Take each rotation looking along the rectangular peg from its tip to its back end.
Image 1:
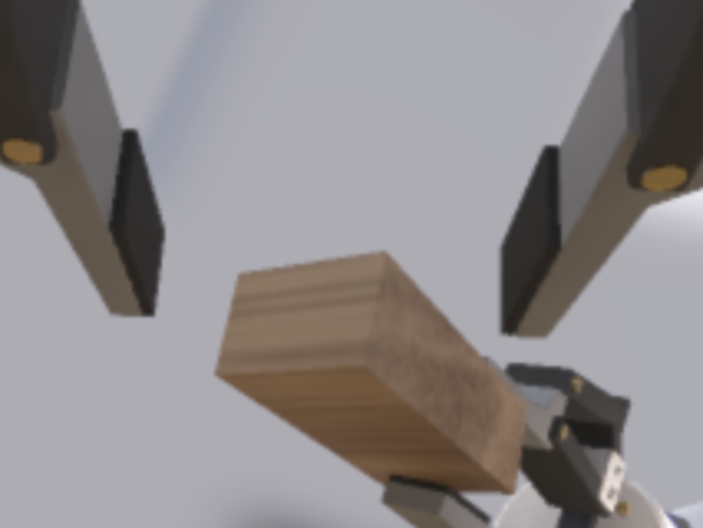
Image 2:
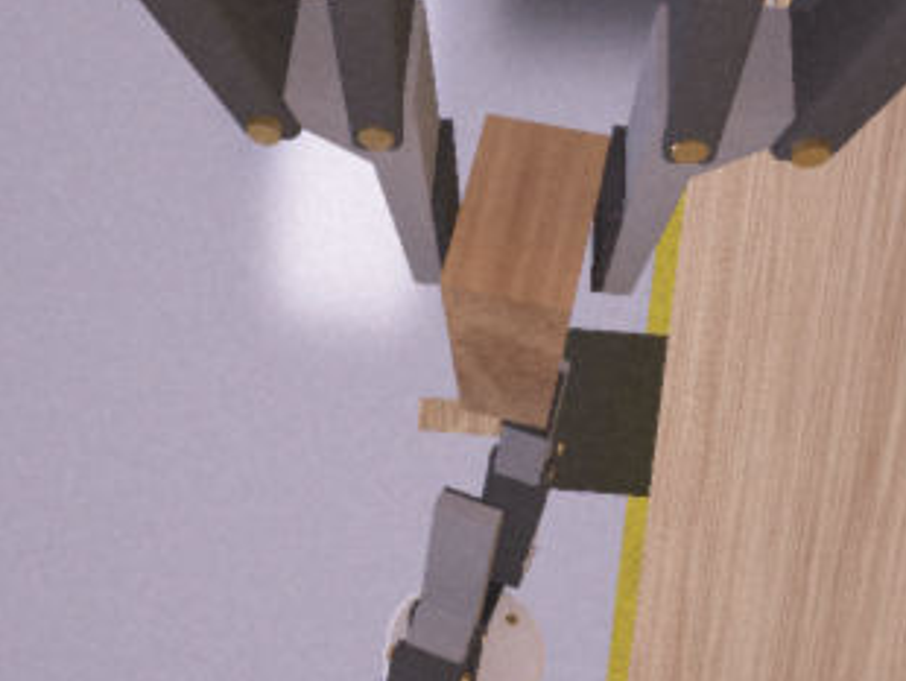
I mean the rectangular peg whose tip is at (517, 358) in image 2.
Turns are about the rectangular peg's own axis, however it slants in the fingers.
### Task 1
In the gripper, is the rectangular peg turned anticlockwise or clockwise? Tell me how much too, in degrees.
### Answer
Anticlockwise, 9 degrees
